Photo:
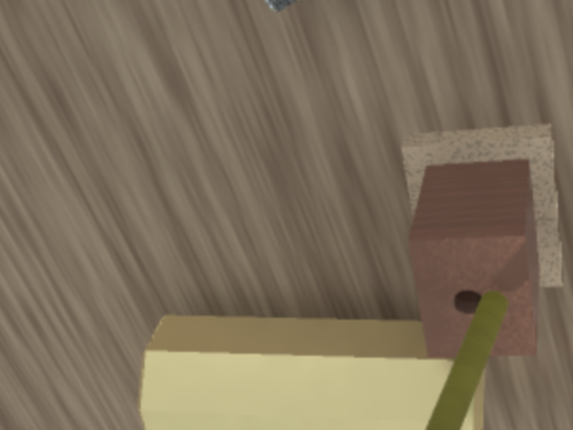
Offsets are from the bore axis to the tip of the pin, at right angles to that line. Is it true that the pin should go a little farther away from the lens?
Yes

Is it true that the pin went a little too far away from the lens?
No

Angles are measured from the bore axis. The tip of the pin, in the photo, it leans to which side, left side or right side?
right

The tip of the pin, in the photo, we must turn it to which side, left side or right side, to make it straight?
left

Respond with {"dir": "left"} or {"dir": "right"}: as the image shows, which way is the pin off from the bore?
{"dir": "right"}
